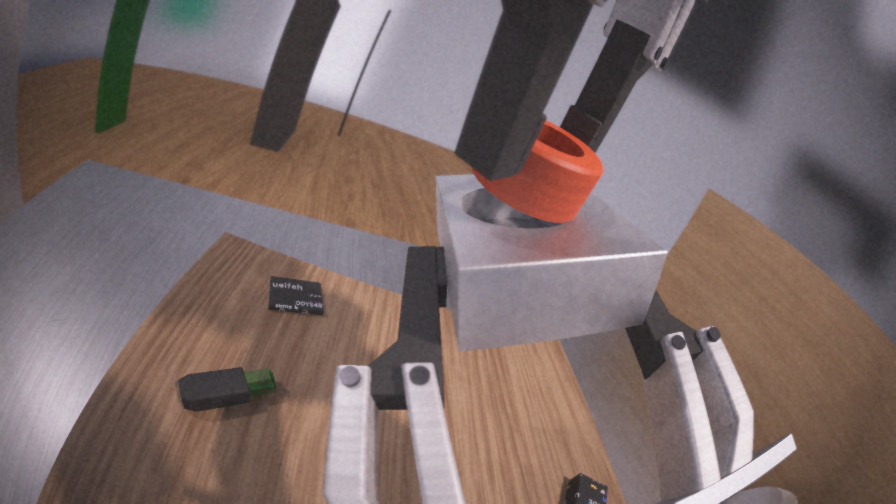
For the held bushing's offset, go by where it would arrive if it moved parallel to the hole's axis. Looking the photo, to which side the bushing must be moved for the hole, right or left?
Left
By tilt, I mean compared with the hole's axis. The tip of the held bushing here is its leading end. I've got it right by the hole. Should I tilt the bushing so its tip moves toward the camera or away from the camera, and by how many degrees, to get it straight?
Tip toward the camera, 9°
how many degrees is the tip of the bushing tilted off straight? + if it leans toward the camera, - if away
-9°
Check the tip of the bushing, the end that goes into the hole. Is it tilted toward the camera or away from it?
Away from it
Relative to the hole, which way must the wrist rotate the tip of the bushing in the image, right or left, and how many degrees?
Right, 22 degrees
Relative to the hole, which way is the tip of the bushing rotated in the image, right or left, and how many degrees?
Left, 22 degrees
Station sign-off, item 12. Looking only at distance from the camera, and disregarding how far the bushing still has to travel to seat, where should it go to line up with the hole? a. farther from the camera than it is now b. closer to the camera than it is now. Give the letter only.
a
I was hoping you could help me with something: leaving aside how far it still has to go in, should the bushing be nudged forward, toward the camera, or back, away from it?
back
